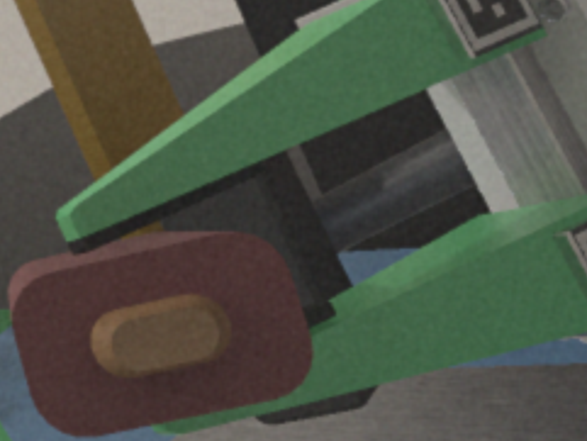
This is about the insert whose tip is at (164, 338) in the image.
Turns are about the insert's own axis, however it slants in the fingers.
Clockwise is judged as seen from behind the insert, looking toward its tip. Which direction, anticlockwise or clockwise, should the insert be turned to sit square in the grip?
clockwise
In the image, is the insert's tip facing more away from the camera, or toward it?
toward
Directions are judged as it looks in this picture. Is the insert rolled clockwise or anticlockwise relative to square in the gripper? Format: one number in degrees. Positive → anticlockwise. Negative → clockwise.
-9
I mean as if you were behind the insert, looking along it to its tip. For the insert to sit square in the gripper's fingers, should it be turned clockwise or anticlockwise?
clockwise
